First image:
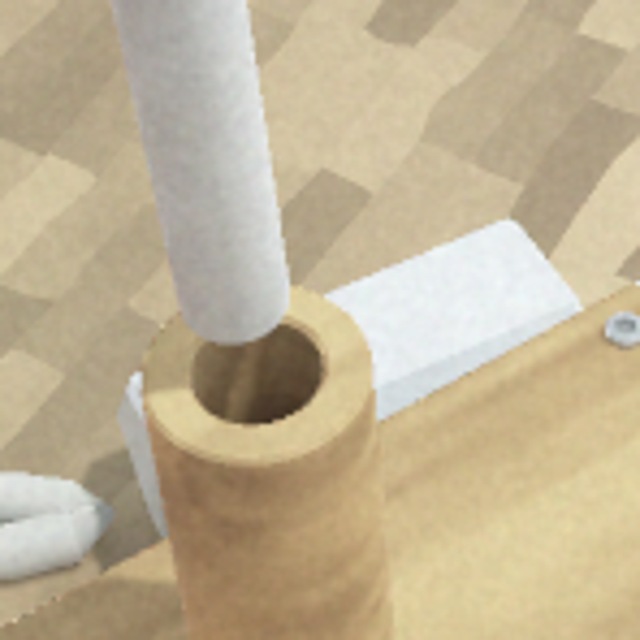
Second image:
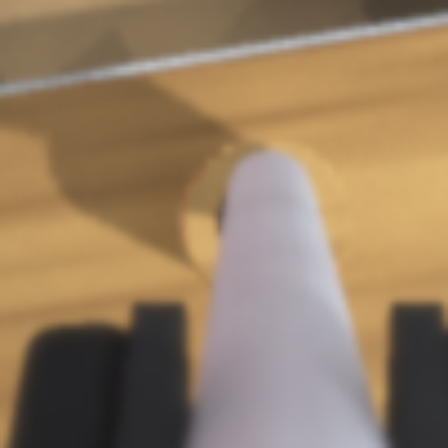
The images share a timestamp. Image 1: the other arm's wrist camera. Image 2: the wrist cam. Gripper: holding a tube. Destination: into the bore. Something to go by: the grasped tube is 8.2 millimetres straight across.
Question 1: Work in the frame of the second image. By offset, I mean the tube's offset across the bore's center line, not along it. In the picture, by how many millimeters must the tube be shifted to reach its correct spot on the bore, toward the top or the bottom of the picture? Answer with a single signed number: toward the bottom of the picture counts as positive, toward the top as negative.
+3 mm
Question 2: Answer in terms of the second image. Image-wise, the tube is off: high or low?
High
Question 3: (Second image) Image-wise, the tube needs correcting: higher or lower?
Lower
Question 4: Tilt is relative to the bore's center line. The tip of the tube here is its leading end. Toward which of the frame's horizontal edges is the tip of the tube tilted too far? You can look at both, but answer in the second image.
Toward the top edge
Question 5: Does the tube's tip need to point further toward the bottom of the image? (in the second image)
Yes
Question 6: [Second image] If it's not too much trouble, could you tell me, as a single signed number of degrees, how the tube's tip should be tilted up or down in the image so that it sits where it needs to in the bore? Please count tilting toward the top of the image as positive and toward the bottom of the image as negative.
-7°
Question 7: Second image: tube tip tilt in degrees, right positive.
3
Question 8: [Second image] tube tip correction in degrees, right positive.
-3
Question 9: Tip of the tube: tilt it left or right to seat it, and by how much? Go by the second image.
Left by 3°
